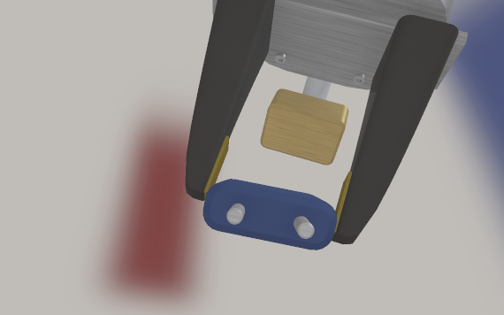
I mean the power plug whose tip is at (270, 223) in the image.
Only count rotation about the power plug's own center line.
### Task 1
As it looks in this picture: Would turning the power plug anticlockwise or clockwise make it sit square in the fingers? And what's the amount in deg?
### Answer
Clockwise, 5°
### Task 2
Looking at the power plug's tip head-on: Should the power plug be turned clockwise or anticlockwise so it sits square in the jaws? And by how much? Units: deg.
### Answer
Clockwise, 5°
